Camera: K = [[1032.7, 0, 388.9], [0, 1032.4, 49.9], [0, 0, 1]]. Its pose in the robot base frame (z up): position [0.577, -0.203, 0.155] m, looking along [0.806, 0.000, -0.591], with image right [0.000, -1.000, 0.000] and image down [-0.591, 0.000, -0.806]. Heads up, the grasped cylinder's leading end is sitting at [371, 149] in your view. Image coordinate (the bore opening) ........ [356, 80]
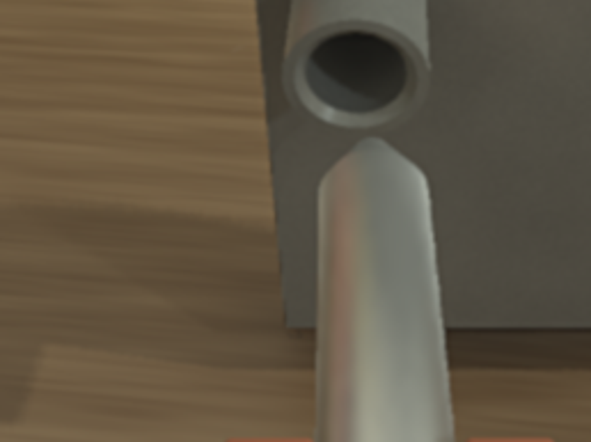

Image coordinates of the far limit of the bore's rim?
[355, 119]
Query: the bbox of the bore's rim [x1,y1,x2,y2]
[304, 38, 407, 119]
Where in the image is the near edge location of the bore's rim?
[357, 38]
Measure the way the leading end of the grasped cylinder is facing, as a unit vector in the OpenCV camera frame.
[-0.04, -0.59, 0.81]
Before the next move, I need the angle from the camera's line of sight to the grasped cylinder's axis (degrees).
42
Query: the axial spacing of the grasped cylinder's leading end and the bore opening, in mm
8
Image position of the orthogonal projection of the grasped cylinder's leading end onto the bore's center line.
[354, 127]
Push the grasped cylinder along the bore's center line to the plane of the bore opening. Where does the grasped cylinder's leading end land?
[372, 102]
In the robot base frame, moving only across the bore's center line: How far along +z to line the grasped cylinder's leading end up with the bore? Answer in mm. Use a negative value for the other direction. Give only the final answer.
3
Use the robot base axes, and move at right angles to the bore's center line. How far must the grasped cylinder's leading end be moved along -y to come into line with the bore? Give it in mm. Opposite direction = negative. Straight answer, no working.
-2
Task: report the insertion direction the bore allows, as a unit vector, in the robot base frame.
[1.00, 0.00, 0.00]
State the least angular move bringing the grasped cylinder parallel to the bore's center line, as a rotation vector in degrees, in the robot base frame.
[0, 0, -3]
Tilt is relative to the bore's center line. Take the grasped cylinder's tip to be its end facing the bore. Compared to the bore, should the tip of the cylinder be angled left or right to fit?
Right.
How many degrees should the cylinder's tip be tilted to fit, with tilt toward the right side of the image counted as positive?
3°
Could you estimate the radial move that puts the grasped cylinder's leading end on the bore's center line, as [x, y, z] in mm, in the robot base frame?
[0.0, 1.9, 3.3]
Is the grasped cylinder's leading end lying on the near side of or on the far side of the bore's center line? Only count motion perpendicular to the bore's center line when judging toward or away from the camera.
far side
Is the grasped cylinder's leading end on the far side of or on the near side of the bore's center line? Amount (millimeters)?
3 mm to the far side
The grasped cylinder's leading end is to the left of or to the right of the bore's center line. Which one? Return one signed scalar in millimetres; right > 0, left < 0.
2
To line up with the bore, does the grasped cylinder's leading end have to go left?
yes
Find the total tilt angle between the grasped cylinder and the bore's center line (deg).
3
